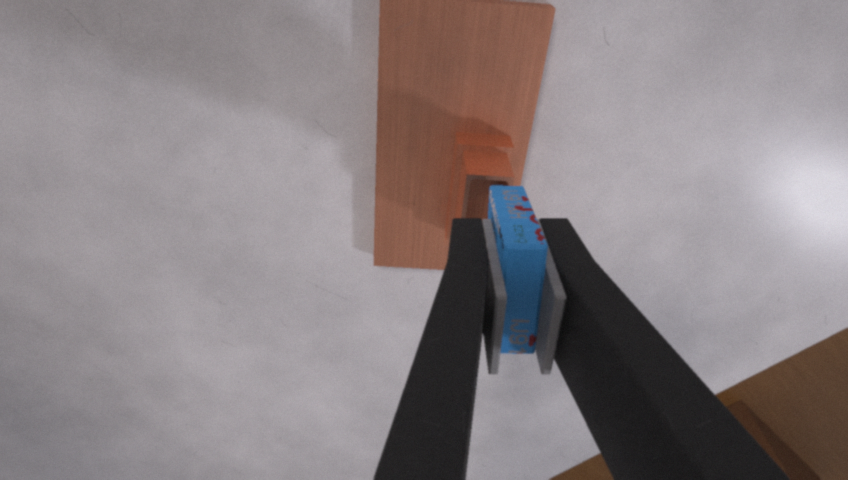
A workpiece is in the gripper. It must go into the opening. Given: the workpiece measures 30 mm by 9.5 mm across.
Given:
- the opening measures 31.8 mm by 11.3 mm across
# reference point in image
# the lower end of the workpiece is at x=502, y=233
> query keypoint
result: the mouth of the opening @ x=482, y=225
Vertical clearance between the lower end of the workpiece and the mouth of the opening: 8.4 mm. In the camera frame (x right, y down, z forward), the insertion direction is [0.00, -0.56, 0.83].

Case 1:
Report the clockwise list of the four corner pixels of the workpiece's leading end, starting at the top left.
x=491, y=186, x=521, y=187, x=512, y=275, x=486, y=275
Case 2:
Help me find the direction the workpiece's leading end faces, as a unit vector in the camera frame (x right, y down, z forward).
[0.03, -0.45, 0.89]
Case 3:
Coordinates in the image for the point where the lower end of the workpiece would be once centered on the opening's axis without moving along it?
x=485, y=241
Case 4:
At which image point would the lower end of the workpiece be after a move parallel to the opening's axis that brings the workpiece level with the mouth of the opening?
x=499, y=217
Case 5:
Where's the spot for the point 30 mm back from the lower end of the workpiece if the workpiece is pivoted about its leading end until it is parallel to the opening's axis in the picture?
x=518, y=300
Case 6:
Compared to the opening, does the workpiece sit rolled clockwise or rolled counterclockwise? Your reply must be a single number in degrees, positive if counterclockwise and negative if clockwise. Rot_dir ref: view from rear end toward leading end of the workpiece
+4.2
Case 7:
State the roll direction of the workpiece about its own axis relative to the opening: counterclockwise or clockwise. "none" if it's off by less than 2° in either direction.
Counterclockwise
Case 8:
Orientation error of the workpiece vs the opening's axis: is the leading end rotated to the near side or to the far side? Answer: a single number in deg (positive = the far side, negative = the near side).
+7.2
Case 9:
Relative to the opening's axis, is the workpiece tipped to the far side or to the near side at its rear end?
Near side
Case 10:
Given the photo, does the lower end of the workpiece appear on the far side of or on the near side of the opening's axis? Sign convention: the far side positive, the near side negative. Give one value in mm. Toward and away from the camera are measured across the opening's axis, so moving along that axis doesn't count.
-1.6
